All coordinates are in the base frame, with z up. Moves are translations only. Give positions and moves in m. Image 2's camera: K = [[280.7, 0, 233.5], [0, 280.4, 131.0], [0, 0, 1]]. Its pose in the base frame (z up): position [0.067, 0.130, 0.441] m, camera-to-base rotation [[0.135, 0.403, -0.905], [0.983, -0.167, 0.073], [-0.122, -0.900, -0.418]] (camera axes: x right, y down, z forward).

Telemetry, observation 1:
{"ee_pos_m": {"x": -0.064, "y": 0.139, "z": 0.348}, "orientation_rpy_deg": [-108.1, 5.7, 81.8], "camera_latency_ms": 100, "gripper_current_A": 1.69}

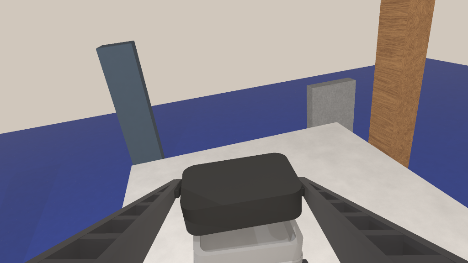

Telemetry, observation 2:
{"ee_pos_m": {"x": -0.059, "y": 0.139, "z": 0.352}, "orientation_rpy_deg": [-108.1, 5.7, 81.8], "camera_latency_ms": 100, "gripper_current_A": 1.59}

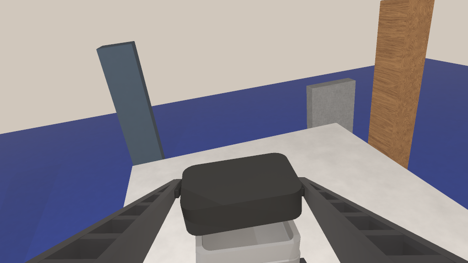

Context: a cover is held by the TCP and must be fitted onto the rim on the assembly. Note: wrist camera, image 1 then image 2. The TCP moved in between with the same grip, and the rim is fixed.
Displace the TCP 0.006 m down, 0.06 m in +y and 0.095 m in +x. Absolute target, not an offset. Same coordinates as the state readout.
{"x": 0.036, "y": 0.199, "z": 0.346}
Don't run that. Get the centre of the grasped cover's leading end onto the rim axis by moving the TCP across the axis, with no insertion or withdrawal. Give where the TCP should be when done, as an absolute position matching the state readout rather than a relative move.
{"x": -0.055, "y": 0.140, "z": 0.352}
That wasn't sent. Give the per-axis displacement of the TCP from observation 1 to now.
{"x": 0.005, "y": 0.000, "z": 0.004}
